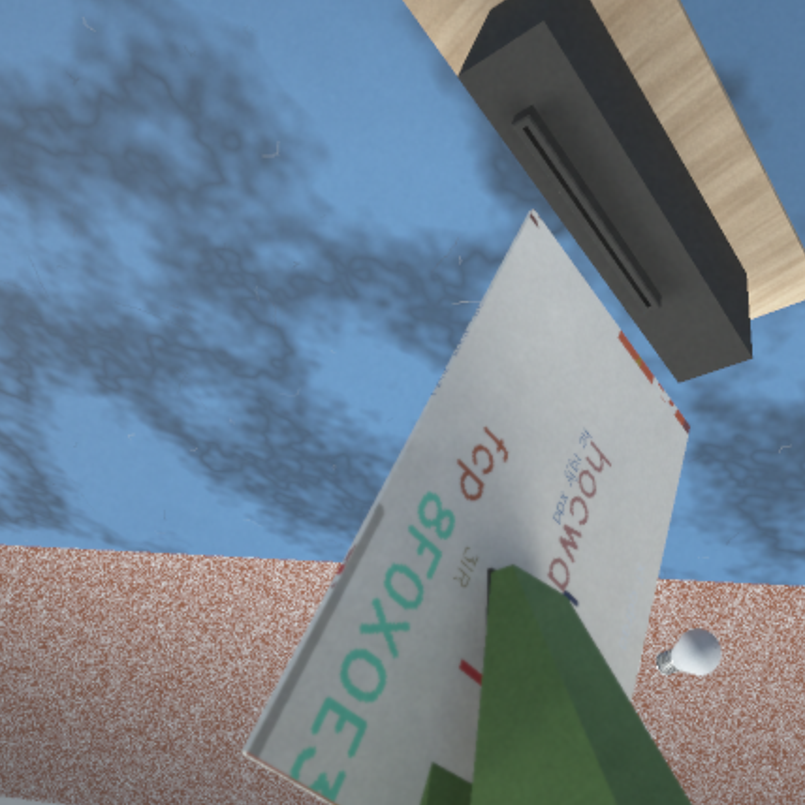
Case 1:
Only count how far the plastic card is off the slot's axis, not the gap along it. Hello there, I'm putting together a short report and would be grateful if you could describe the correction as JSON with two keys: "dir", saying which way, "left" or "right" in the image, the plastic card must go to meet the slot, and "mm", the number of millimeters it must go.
{"dir": "left", "mm": 7.8}
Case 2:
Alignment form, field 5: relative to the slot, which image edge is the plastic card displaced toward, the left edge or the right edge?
Right edge
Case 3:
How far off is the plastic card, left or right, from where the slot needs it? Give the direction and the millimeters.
7.8 mm right
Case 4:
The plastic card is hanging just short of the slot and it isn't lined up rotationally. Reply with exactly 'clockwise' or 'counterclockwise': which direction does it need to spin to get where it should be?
clockwise
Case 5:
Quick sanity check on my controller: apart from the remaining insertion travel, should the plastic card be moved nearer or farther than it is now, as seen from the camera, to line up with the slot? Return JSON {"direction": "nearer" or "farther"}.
{"direction": "farther"}
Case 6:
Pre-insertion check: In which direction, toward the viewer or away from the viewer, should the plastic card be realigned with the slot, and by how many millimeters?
Away from the viewer, 9.2 mm
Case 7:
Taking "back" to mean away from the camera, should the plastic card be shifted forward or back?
back
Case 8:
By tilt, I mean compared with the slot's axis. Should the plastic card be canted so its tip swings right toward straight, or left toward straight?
Left
